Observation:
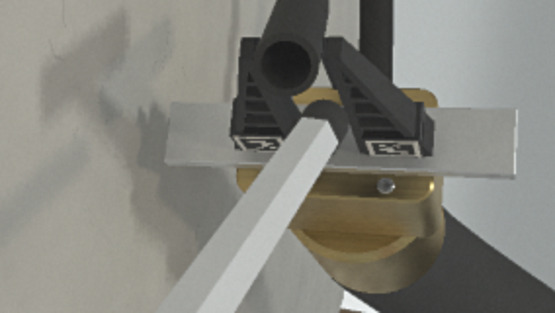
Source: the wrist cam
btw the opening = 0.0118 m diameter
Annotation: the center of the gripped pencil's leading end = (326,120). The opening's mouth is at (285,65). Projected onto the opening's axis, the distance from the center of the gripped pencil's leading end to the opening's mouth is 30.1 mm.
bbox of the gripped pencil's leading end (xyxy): [307, 102, 345, 138]
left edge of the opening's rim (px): (260,60)
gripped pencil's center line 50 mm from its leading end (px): (256,222)
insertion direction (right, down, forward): [0.21, -0.37, 0.91]
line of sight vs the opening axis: 17°
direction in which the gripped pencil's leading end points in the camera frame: [0.38, -0.36, 0.85]
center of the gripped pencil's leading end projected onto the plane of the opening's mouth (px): (331,78)
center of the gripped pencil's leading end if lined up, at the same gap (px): (273,106)
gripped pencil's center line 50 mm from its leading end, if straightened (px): (312,224)

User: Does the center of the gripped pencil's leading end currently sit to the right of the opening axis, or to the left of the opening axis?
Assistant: right

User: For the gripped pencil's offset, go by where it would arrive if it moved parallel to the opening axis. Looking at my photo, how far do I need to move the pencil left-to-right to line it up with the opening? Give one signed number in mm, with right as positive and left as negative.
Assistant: -11.0 mm

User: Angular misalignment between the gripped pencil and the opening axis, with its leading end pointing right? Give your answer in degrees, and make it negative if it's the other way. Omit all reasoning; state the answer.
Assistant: 10

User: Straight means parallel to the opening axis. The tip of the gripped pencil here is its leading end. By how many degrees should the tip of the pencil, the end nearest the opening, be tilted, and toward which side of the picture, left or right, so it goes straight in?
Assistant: 10° to the left

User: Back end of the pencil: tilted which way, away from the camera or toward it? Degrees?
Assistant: Away from the camera, 2°

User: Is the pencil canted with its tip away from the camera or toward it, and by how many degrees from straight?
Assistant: Tip toward the camera, 2°
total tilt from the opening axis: 10°
